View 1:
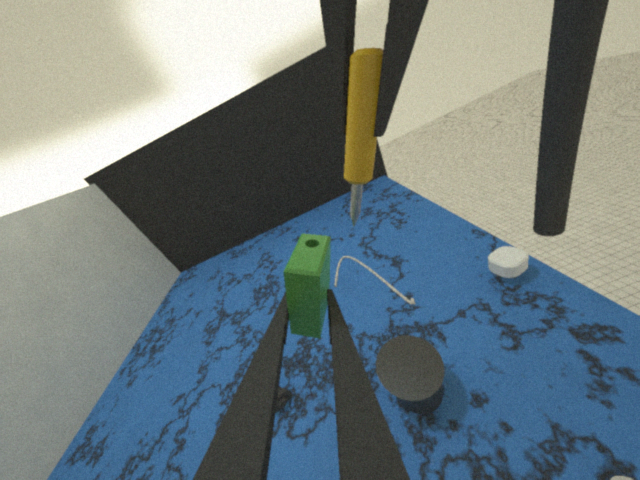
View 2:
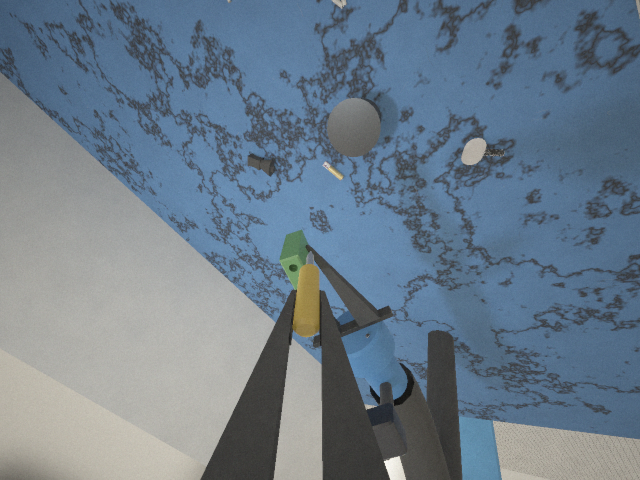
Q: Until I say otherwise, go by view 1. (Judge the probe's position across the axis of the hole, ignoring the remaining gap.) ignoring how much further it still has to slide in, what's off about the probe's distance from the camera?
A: it's too far
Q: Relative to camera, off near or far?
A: Far
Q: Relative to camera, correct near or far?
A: Near
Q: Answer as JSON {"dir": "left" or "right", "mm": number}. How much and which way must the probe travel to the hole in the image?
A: {"dir": "left", "mm": 22.6}
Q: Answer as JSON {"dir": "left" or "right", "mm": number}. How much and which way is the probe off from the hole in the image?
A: {"dir": "right", "mm": 22.6}
